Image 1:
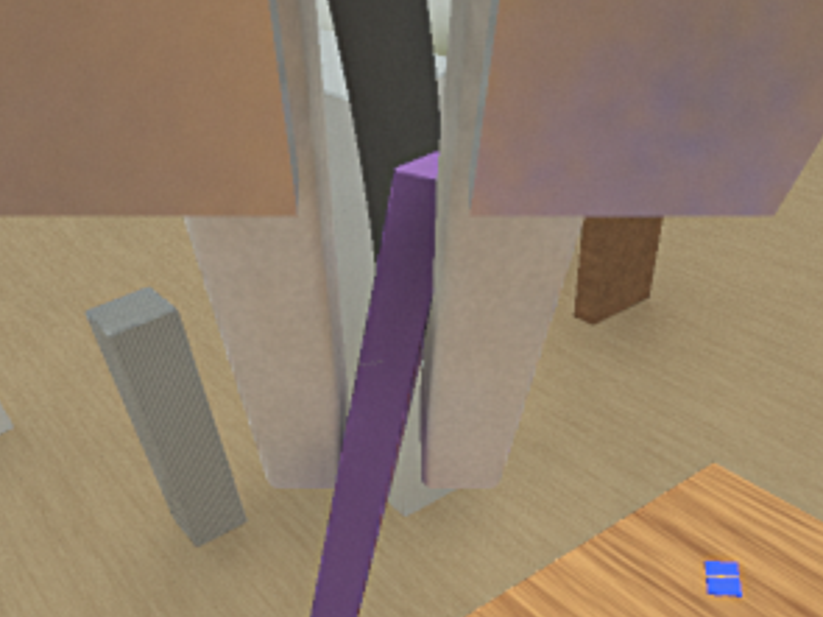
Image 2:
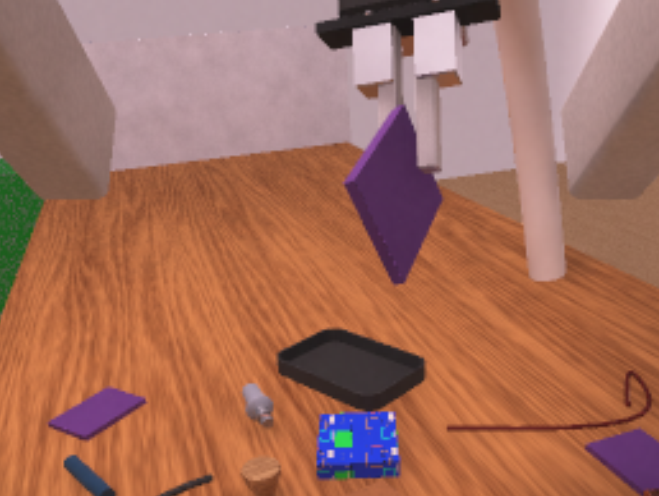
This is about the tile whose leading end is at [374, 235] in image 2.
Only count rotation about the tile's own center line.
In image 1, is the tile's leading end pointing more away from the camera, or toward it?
Away
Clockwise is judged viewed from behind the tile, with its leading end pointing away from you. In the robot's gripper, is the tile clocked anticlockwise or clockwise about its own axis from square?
Clockwise
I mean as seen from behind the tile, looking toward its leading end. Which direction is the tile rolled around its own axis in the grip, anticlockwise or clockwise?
Clockwise
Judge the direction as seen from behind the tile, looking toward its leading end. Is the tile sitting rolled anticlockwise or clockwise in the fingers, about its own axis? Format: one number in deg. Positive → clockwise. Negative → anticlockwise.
12
